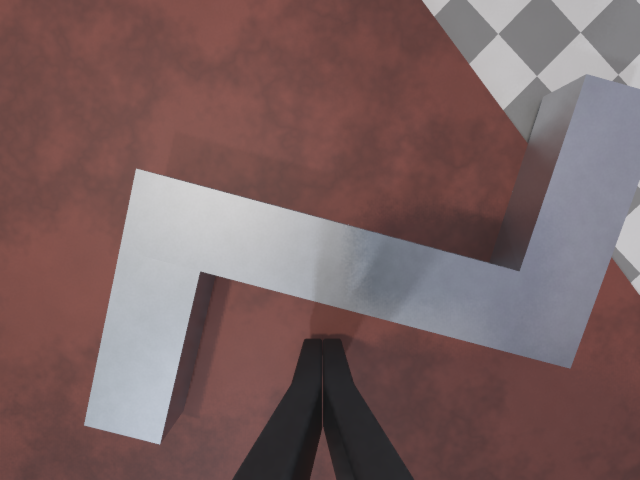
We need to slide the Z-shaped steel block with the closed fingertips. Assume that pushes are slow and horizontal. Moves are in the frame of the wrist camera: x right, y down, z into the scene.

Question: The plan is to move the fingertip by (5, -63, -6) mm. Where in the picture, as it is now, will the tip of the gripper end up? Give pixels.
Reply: (334, 204)

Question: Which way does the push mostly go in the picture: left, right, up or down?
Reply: up

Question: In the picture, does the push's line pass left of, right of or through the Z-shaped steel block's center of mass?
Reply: Left of it

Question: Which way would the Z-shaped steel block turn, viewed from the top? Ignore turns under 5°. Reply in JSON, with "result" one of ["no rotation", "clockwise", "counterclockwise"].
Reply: {"result": "clockwise"}
